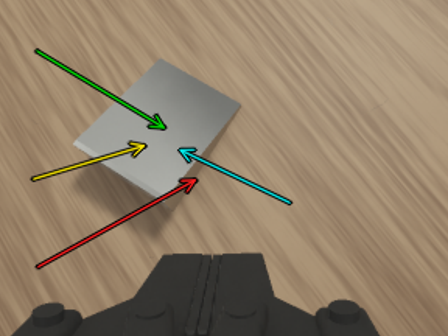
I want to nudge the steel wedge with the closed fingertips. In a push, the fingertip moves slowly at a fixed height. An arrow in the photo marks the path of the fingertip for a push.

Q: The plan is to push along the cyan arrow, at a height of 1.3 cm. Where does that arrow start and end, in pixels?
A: From (289, 202) to (180, 150)

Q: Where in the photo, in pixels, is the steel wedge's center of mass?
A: (154, 140)

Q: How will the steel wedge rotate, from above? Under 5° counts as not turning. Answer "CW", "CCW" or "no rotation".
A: no rotation
